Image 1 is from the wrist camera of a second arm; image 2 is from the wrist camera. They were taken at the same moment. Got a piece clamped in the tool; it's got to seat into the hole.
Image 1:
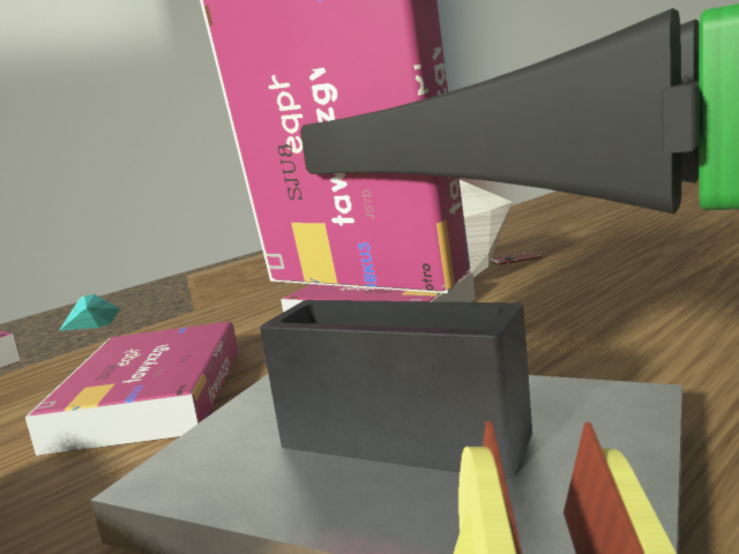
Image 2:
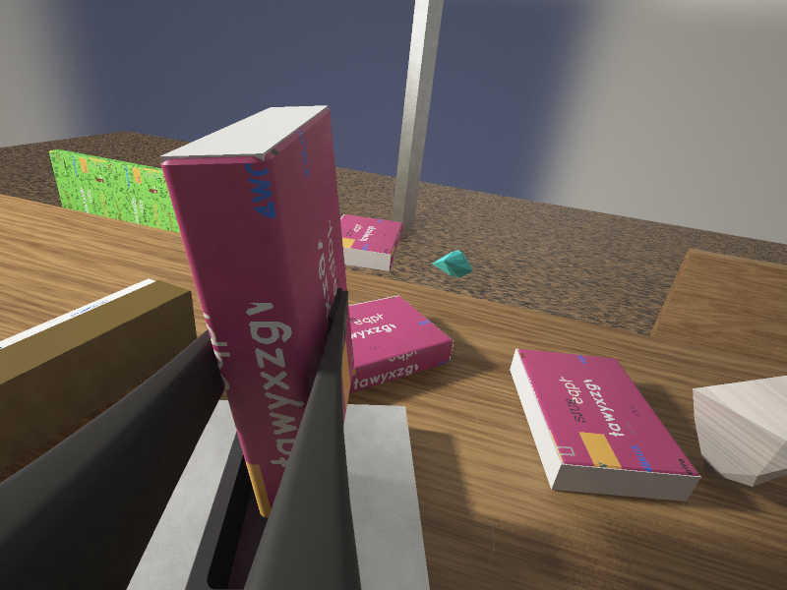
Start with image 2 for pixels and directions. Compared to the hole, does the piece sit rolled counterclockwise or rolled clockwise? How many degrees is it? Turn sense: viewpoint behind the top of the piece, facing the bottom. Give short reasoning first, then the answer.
Across its bottom, its midline runs from [290, 425] to [341, 425]
Matched to the hole, that would run from [290, 427] to [342, 423]
So it's rolled about 6° clockwise
Answer: Clockwise, 6°

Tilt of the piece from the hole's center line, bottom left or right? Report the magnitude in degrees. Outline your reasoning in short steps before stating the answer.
Bottom at [316, 425]
50 mm back along its center line: [297, 313]
If it were straight, that would be at [319, 311]
The difference has a component of 21.8 px left
At about 3.12 px/mm, that's 21.8 / 3.12 = 7.0 mm
Its top leans asin(7.0 / 50) = 8° that way, so its bottom points right
Answer: Right, 8°

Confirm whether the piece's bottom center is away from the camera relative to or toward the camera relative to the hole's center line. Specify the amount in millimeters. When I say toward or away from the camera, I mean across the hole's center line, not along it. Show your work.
Image 2: bottom at [316, 425], hole at [269, 474]
Image 1: bottom at [366, 275], hole at [387, 315]
Let g be the gap along the axis, d the offset away from image 2's camera, and s the offset to the right in image 2
s ≈ 16.9 mm
In image 2 it looks 14.9 mm out along the axis: 0.65 g + 0.76 d - 0.06 s = 14.9
In image 1 it looks 15.6 mm out along the axis: 0.95 g + 0.1 d + 0.29 s = 15.6
Solving: g = 10.0 mm, d = 12.4 mm
Answer: Away, 12.4 mm

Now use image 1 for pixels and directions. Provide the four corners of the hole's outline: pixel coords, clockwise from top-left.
[276, 322], [308, 303], [506, 307], [488, 329]

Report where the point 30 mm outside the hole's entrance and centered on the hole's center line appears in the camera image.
[376, 231]

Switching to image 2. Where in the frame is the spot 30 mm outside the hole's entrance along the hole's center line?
[267, 410]

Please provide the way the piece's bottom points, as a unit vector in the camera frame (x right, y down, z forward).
[0.03, 0.87, 0.49]

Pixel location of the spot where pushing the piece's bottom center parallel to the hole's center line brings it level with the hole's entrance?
[315, 444]

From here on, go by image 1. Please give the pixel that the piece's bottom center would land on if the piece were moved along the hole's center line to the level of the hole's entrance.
[369, 301]
